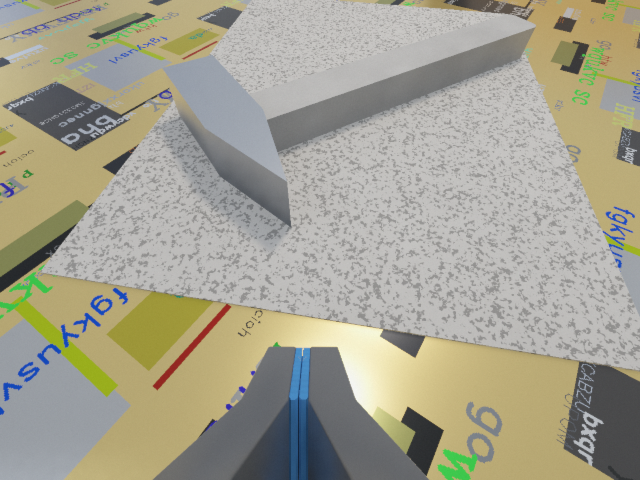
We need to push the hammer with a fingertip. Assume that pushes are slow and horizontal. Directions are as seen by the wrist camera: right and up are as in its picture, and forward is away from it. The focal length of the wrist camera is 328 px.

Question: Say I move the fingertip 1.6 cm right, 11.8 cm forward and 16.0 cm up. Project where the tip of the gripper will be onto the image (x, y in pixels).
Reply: [336, 62]

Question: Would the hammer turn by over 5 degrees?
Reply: Yes
